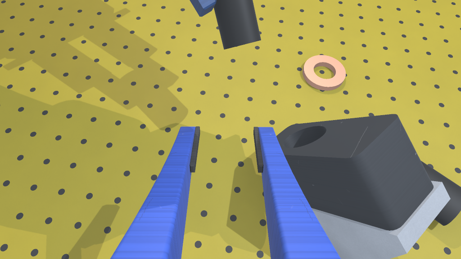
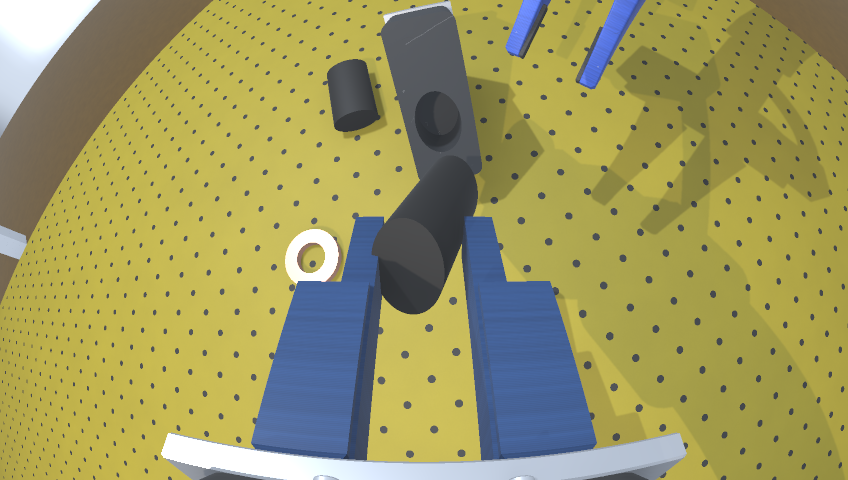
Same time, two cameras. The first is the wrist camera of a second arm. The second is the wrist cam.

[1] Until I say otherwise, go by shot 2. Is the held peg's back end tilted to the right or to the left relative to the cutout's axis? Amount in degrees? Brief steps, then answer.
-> Tip at (450, 195)
50 mm back along its center line: (410, 263)
If it were straight, that would be at (459, 283)
The difference has a component of 46.3 px to the left
At about 3.41 px/mm, that's 46.3 / 3.41 = 13.6 mm
Its back end leans asin(13.6 / 50) = 16° that way, so its tip points to the right
Final answer: Left, 16 deg

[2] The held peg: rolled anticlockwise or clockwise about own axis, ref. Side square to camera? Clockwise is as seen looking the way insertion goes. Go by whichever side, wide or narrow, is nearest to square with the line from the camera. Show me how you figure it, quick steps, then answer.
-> Across its tip, its midline runs from (424, 191) to (477, 199)
Square to the camera, that would run from (426, 181) to (474, 208)
So it's rolled about 25° anticlockwise
Final answer: Anticlockwise

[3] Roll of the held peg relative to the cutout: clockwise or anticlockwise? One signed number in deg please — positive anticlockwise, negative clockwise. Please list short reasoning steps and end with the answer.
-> Across its tip, its midline runs from (424, 191) to (477, 199)
Matched to the cutout, that would run from (424, 196) to (477, 193)
So it's rolled about 12° clockwise
Final answer: -12

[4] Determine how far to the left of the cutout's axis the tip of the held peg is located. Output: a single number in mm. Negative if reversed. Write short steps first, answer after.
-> Tip at (450, 195), cutout at (438, 122)
Gap along the axis ≈ 69.3 mm
Pushed straight in, it lands at (443, 129)
Its miss has a component of 4.1 px to the right
Scale that way ≈ 1.83 px/mm
Offset = 4.1 / 1.83 = 2.2 mm
Final answer: -2.2

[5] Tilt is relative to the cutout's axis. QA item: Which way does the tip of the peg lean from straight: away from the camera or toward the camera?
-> The tip leans 9° away from the camera.

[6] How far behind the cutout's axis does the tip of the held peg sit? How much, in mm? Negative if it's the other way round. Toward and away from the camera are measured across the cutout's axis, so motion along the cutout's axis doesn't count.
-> 4.6

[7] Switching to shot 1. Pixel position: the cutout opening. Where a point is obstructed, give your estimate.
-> (303, 136)

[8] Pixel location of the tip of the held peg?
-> (242, 45)

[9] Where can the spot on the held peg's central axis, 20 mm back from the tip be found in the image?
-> (234, 11)

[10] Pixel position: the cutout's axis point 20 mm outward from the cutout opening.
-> (288, 110)

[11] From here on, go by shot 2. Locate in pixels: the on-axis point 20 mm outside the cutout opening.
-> (439, 136)

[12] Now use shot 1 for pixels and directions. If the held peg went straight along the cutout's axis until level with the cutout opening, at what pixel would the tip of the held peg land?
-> (297, 138)

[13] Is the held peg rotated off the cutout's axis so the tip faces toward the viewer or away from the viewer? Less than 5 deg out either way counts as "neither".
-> neither

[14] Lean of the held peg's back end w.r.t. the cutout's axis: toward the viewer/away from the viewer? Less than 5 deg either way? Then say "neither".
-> neither

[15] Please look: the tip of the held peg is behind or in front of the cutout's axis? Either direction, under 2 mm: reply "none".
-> Behind

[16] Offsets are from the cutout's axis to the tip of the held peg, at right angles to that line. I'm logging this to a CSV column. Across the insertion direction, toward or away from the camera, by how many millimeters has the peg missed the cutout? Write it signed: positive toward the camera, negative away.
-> -3.2
